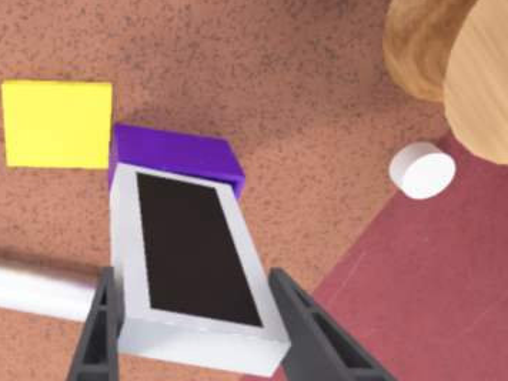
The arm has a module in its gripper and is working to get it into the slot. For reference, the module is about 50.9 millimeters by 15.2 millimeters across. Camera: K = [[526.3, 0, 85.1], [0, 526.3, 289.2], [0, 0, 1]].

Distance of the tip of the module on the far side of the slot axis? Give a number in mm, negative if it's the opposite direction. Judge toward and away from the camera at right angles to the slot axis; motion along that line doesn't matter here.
-4
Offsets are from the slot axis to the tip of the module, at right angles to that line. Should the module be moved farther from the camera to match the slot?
Yes
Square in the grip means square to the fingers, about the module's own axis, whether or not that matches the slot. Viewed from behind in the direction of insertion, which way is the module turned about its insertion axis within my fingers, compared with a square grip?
Clockwise
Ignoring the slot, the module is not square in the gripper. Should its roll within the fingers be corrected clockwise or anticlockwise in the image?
Anticlockwise
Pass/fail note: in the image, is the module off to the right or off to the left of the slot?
Off to the left
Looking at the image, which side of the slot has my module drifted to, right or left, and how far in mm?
Left, 3 mm
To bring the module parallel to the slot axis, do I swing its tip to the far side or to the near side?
far side
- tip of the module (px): (169, 189)
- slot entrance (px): (176, 190)
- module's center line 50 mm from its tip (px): (182, 254)
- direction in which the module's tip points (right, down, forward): [0.02, -0.63, 0.77]
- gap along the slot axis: 4 mm
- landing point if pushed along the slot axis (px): (168, 184)
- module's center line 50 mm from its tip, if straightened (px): (184, 250)
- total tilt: 2 degrees
